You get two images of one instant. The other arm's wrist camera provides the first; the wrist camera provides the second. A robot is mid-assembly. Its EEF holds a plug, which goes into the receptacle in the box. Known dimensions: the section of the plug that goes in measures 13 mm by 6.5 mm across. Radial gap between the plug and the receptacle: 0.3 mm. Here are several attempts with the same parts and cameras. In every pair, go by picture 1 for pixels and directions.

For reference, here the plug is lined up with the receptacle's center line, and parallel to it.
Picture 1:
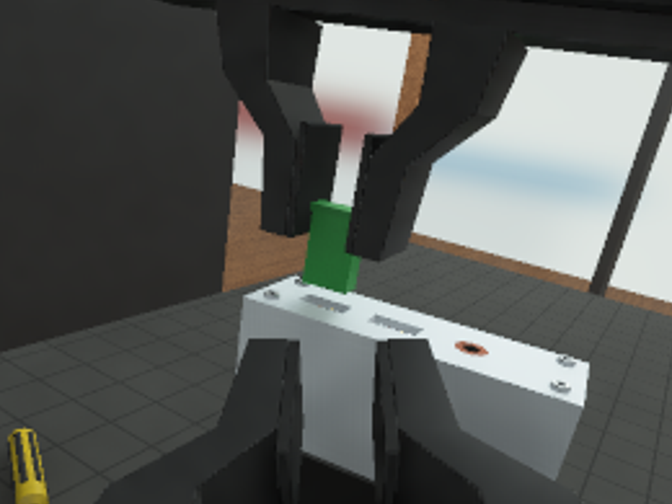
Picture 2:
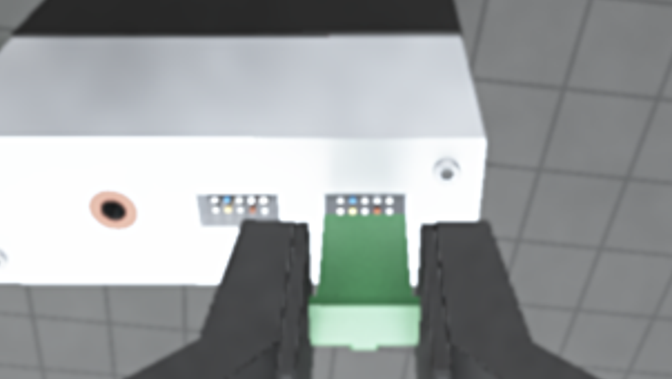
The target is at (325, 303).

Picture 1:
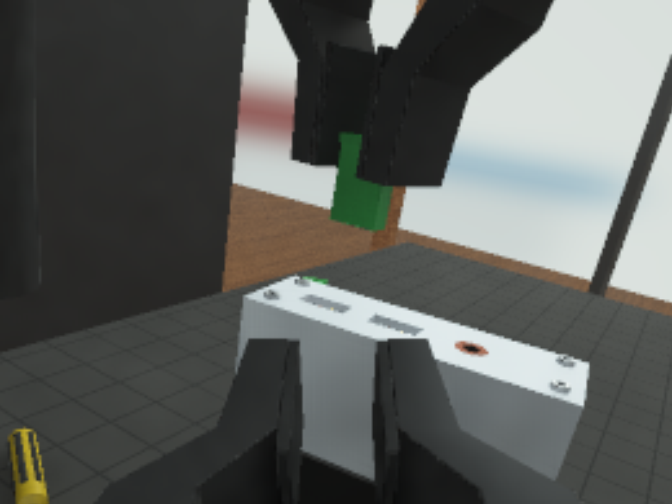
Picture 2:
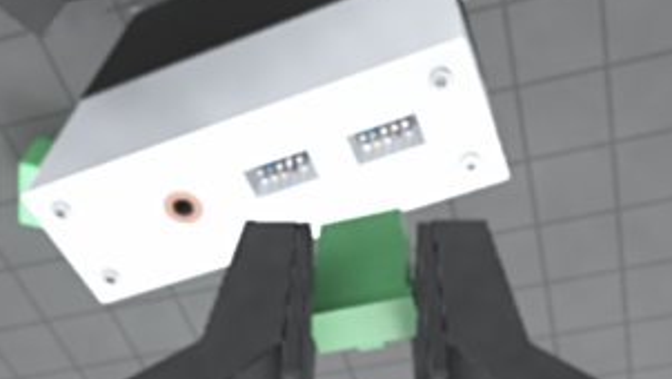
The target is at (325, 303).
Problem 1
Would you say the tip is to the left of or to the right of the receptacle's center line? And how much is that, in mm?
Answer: 4.7 mm right
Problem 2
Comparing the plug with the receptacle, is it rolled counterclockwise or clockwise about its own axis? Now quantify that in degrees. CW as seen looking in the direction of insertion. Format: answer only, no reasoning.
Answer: 6 degrees clockwise
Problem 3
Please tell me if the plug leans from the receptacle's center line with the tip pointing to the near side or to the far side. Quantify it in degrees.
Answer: 0 degrees
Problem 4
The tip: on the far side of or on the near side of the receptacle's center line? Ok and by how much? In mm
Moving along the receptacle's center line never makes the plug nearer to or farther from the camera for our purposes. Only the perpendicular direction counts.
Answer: 0.4 mm to the near side
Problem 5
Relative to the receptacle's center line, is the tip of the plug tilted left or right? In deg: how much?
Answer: 0 degrees
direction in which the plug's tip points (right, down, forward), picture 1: [-0.15, 0.91, 0.39]

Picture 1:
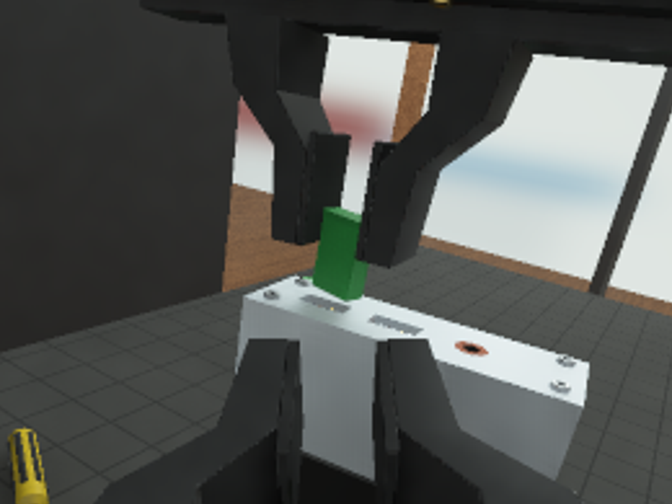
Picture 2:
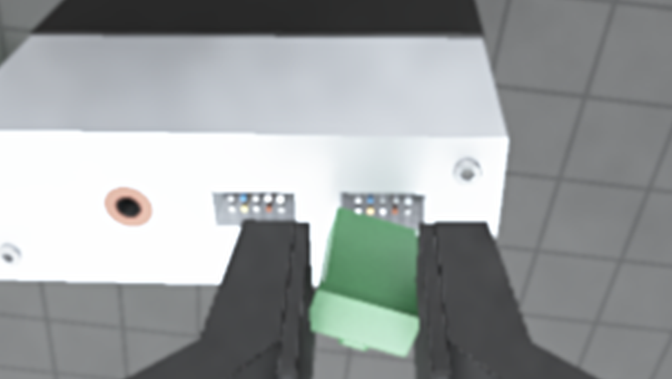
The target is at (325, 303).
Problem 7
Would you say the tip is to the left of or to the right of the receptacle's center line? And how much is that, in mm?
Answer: 2.3 mm right
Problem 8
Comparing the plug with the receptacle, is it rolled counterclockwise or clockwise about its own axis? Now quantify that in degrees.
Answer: 17 degrees clockwise
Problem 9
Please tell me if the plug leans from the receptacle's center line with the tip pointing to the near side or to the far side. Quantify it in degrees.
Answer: 2 degrees to the far side
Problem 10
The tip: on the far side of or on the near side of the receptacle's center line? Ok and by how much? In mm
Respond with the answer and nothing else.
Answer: 1.0 mm to the far side
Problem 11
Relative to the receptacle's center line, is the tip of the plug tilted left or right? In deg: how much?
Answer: 1 degree left
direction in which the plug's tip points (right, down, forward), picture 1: [-0.17, 0.89, 0.42]

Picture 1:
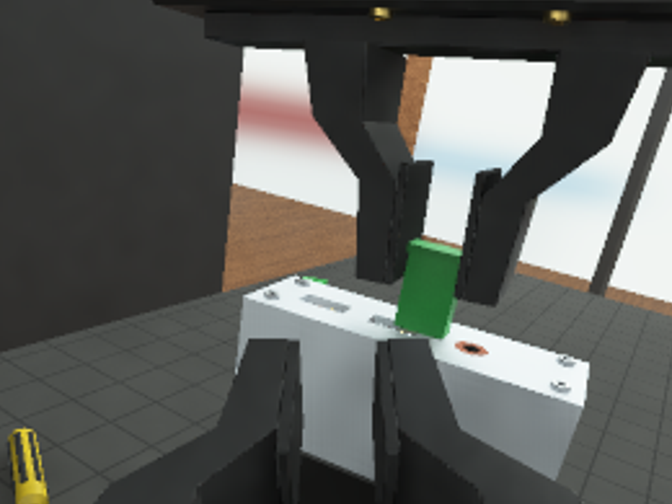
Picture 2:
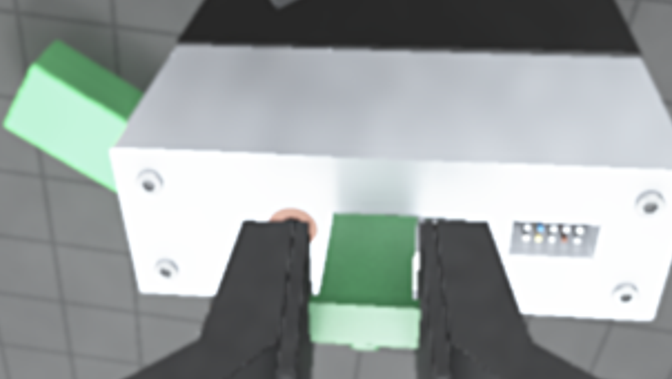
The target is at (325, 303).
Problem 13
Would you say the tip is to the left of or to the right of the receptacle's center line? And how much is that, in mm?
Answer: 26.1 mm right
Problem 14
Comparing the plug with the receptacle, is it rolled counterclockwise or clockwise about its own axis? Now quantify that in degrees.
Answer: 0 degrees
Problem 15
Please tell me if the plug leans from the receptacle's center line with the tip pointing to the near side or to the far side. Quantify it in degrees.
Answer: 0 degrees
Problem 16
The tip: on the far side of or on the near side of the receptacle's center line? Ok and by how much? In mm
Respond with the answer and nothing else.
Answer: 9.8 mm to the near side
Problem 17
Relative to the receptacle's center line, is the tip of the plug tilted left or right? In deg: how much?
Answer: 0 degrees
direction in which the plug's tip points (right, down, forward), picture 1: [-0.15, 0.91, 0.39]
